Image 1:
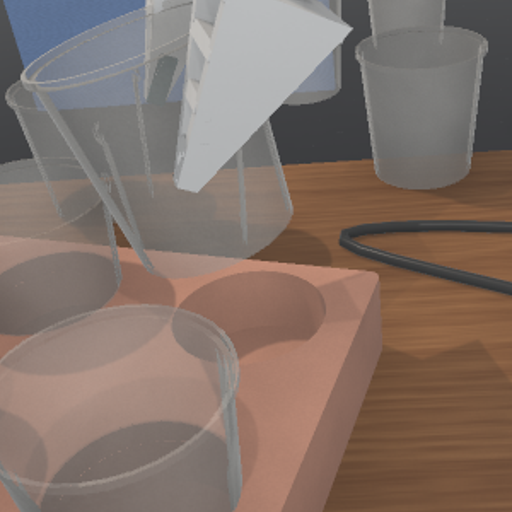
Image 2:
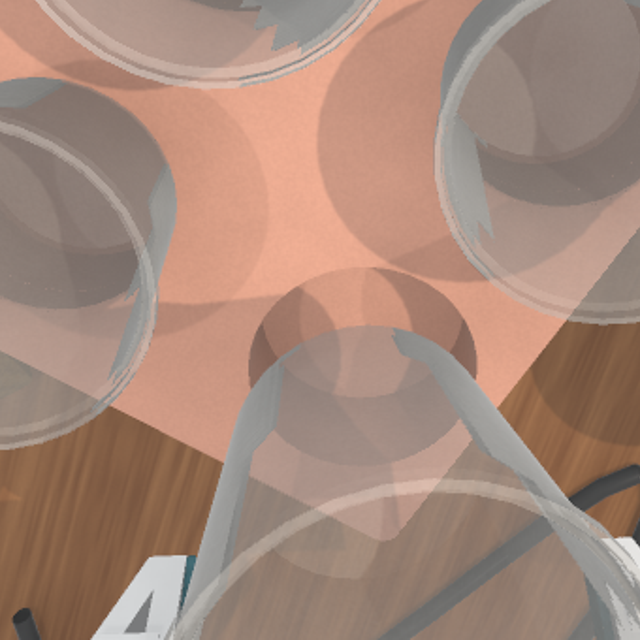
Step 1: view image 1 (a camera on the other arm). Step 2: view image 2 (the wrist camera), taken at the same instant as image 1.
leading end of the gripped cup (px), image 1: [217, 232]
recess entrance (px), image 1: [248, 314]
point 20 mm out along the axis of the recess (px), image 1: [239, 257]
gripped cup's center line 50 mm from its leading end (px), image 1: [141, 57]
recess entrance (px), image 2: [363, 370]
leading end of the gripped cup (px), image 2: [363, 454]
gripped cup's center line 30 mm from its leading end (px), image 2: [386, 574]
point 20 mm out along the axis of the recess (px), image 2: [363, 438]
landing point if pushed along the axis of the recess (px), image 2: [362, 350]
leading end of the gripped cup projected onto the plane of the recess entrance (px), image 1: [233, 317]
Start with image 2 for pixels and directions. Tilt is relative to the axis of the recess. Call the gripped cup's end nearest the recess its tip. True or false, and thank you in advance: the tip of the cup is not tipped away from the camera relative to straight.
False
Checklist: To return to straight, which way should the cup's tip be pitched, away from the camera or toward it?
The tip should be pitched 11.4° toward the camera.
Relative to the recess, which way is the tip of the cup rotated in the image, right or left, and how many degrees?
Left, 5.6 degrees
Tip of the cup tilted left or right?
Left
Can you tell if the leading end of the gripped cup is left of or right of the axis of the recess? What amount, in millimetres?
left, 0.1 mm
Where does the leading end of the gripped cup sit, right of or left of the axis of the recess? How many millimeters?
left, 0.1 mm
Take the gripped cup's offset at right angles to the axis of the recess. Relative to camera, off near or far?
Near
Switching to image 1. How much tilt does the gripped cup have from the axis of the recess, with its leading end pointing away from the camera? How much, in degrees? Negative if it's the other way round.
-4.6
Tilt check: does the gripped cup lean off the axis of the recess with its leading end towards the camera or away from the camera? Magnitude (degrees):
towards, 4.6 degrees
